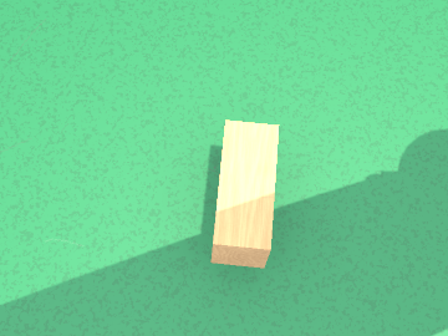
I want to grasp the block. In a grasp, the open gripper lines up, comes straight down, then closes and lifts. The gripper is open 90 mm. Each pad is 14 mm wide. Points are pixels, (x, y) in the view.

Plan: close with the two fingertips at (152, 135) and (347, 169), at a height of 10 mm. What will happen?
It's held firmly, and lifts cleanly.
